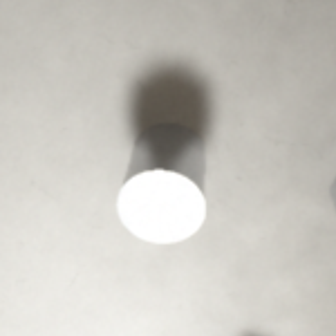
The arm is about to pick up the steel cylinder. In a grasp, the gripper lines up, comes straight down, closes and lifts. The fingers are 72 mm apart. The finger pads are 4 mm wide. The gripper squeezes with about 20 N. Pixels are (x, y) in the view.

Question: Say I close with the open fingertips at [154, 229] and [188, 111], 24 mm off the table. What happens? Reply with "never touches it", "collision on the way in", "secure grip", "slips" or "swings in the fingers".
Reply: secure grip
